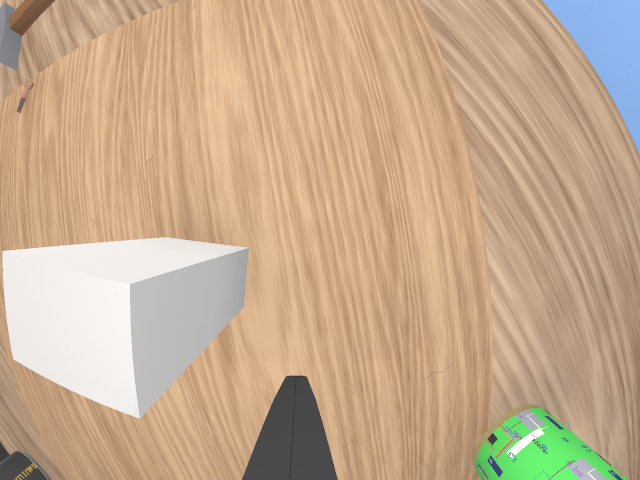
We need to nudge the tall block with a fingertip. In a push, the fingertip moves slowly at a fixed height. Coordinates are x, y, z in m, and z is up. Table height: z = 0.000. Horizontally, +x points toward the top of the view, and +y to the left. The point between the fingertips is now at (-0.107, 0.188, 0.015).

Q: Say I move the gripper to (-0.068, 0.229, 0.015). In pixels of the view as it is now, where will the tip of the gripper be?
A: (187, 277)

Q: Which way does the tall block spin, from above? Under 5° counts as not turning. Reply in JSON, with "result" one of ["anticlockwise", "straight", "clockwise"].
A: {"result": "anticlockwise"}

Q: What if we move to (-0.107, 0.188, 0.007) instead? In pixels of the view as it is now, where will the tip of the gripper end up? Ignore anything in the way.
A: (298, 371)

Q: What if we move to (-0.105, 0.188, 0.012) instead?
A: (297, 373)

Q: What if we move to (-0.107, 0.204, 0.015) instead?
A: (254, 378)
